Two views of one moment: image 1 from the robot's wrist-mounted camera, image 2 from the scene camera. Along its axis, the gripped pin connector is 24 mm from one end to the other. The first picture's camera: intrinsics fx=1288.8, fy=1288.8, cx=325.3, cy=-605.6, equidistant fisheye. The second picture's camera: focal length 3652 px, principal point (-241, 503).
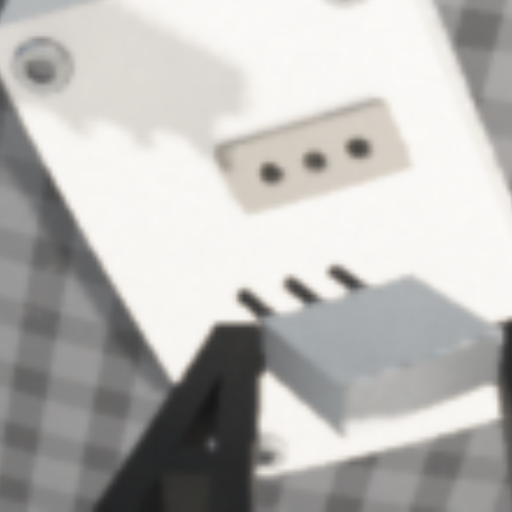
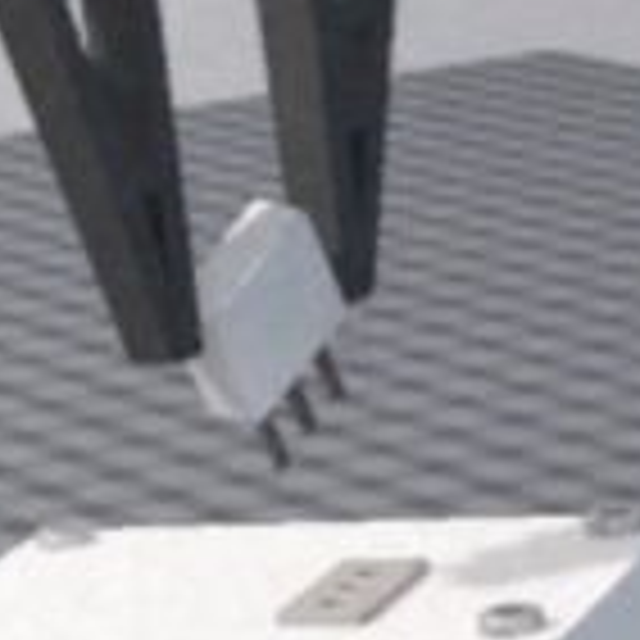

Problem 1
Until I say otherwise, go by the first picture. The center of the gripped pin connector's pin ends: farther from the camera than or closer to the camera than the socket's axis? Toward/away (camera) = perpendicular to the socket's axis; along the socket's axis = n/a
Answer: farther
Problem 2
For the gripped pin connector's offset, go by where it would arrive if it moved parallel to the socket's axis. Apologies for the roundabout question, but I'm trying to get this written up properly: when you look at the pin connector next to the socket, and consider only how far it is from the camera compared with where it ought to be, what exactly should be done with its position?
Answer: Move it closer to the camera
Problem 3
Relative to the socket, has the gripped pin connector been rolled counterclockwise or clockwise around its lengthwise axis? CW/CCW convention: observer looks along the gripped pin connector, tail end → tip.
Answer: clockwise
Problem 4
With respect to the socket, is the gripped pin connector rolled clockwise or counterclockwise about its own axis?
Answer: clockwise
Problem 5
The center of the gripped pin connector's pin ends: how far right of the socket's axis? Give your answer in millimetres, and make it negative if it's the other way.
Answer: -2.1
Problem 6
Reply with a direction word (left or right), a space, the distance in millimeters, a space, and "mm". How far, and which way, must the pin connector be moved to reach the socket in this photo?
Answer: right 2.1 mm
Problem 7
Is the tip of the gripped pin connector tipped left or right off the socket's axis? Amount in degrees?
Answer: 29 degrees left
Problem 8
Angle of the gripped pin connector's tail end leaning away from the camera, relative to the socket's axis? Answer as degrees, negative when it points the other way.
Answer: -13
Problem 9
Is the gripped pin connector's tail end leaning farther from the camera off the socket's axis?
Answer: no
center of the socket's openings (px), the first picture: (313, 162)
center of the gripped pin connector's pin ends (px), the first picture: (289, 283)
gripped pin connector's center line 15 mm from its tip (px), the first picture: (368, 343)
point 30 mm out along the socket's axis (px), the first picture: (310, 337)
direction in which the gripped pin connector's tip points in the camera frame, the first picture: [-0.49, 0.19, 0.85]
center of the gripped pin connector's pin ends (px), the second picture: (309, 429)
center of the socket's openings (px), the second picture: (352, 585)
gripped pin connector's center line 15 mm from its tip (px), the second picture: (263, 326)
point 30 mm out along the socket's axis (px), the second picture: (313, 298)
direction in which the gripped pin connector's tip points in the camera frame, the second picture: [0.40, 0.67, 0.62]
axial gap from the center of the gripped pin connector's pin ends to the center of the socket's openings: 15.6 mm
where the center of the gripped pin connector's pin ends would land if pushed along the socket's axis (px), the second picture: (329, 575)
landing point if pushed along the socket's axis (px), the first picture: (293, 198)
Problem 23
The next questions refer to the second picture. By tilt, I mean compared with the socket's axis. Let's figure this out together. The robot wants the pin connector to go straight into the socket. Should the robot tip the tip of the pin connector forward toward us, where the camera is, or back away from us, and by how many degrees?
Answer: Forward toward us, 30 degrees.
